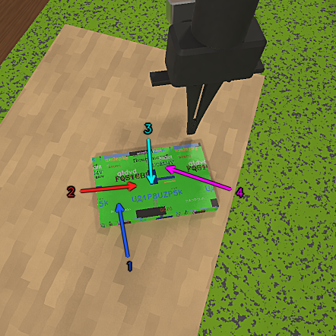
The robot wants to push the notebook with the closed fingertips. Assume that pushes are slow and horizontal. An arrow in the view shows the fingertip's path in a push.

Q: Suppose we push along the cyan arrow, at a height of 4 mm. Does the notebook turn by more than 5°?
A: No
